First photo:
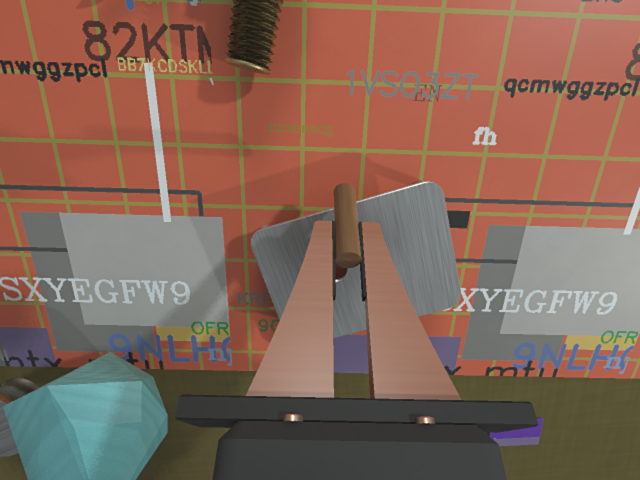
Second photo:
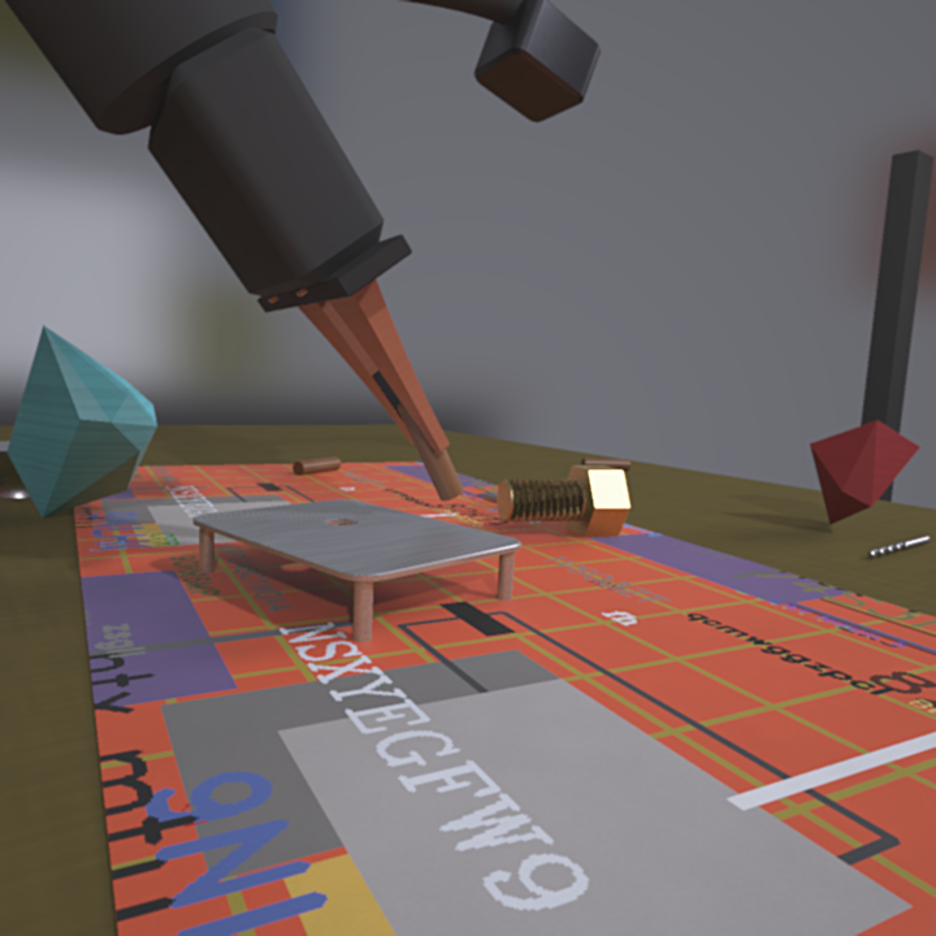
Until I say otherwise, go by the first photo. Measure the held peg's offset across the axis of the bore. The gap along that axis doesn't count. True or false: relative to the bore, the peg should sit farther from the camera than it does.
True

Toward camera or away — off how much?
40.9 mm toward the camera.

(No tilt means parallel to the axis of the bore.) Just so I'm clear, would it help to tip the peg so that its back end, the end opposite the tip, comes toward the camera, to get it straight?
Yes

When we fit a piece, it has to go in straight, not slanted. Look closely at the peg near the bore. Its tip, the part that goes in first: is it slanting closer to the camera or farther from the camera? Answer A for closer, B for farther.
A

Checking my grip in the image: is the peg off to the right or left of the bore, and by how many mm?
Right, 11.0 mm

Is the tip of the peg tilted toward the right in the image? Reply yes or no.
yes

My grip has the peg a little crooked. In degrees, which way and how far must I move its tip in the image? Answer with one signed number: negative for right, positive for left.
7°
